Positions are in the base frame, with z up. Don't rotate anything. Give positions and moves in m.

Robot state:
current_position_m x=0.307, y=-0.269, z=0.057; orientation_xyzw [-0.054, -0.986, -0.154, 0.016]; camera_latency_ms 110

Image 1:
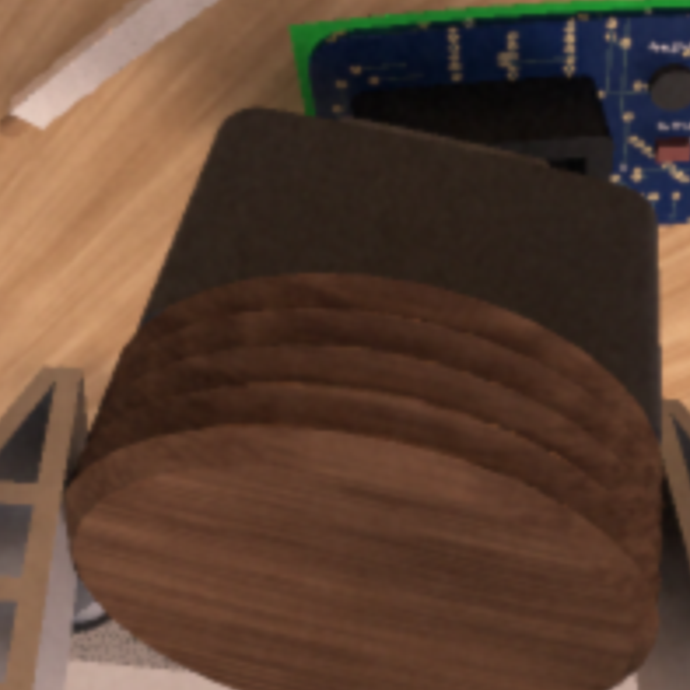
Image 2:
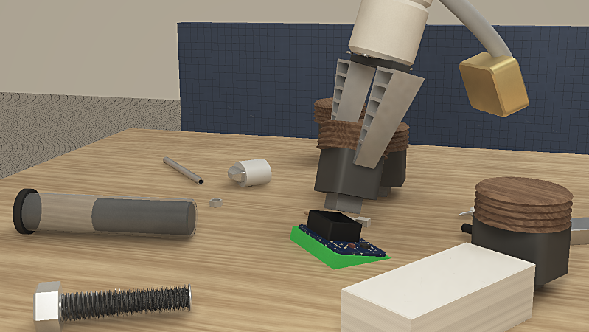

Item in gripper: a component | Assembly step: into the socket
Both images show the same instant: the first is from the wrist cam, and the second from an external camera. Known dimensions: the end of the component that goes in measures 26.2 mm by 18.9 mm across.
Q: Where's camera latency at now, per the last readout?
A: 110 ms
